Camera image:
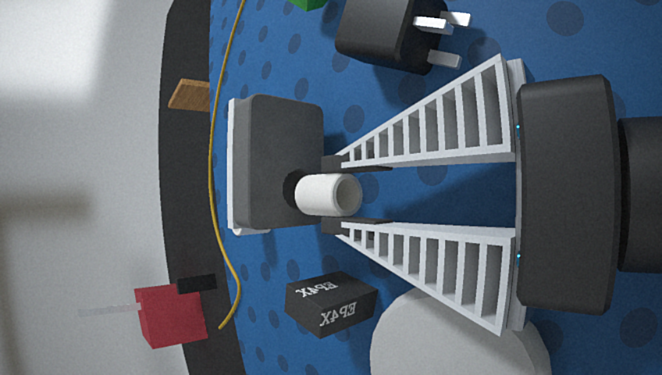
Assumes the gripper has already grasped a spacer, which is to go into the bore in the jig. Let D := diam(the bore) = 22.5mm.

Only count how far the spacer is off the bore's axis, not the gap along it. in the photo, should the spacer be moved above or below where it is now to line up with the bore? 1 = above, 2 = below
1
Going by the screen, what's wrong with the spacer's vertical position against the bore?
It's low
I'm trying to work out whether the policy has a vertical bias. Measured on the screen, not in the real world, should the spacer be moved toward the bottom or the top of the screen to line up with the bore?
Top
